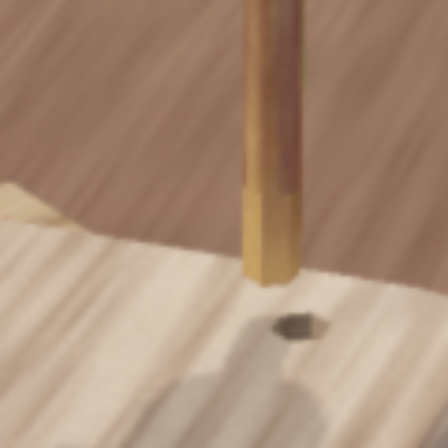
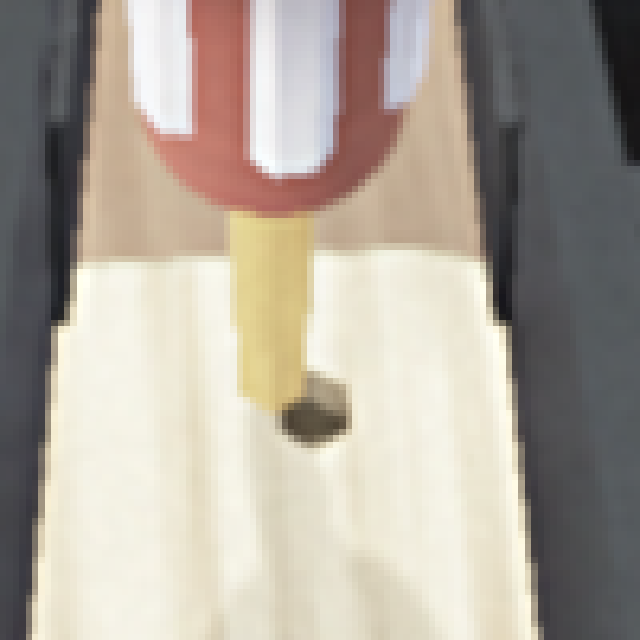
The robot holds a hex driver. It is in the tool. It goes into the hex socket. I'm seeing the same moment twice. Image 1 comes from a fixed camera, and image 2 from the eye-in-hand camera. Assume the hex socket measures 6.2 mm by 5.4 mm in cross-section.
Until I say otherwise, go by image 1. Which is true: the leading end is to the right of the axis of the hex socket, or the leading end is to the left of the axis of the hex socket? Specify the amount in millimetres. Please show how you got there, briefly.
Leading end at (271, 276), hex socket at (300, 327)
Gap along the axis ≈ 4.6 mm
Pushed straight in, it lands at (272, 317)
Its miss has a component of 27.9 px left
Scale that way ≈ 10.19 px/mm
Offset = 27.9 / 10.19 = 2.7 mm
Answer: left, 2.7 mm
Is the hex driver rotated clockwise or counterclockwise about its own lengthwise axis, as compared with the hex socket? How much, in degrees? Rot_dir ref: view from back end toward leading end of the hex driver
clockwise, 3 degrees
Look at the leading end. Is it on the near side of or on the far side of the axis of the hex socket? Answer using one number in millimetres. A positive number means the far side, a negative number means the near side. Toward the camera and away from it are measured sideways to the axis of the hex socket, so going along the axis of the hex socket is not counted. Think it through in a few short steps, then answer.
Image 1: leading end at (271, 276), hex socket at (300, 327)
Image 2: leading end at (270, 377), hex socket at (314, 409)
Let g be the gap along the axis, d the offset away from image 1's camera, and s the offset to the right in image 1
s ≈ -2.7 mm
In image 1 it looks 4.9 mm out along the axis: 0.87 g + 0.5 d = 4.9
In image 2 it looks 2.0 mm out along the axis: 0.33 g + 0.84 d + 0.43 s = 2.0
Solving: g = 4.5 mm, d = 2.0 mm
Answer: 2.0
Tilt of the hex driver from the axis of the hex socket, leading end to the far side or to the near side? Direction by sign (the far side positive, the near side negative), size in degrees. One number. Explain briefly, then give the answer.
If it were straight, the hex driver would be seen about 61° from end-on
It's seen about 64° from end-on
Its back end leans 64 - 61 = 3° to the far side, so its leading end points to the near side
Answer: -3
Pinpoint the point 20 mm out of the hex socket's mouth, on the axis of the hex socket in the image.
(297, 145)
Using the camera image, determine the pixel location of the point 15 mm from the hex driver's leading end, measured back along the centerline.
(273, 136)
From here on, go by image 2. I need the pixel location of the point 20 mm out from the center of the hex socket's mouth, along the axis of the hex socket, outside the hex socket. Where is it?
(319, 304)
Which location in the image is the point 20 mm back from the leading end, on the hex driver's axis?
(271, 249)
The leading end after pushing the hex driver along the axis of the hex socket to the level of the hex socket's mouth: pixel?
(270, 400)
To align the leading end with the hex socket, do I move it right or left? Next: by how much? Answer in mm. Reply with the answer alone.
right, 3.3 mm
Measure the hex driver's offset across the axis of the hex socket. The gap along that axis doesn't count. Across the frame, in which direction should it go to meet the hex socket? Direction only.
right
